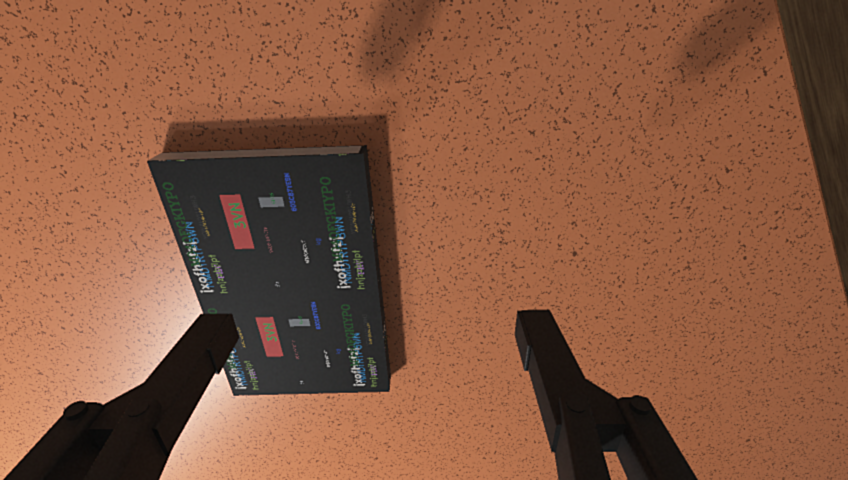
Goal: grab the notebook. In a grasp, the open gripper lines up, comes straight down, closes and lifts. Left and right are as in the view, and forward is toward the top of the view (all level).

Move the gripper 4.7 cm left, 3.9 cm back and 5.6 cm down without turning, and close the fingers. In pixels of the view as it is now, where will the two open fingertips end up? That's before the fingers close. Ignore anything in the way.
(201, 311) and (388, 309)

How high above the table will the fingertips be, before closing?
0.7 cm

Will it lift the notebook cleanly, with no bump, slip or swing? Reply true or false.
true

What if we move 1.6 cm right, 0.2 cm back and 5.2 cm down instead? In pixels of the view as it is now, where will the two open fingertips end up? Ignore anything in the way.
(319, 249) and (528, 246)

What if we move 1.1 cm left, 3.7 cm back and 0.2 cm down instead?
(228, 399) and (473, 397)

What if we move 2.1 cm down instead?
(258, 287) and (504, 284)

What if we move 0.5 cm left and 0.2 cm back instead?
(223, 330) and (500, 327)

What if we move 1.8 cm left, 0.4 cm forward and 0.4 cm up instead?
(171, 323) and (461, 319)

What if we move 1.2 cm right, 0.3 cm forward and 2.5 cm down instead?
(293, 274) and (537, 271)

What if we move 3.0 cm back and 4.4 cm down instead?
(288, 312) and (489, 310)

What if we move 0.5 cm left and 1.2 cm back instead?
(230, 353) and (498, 350)
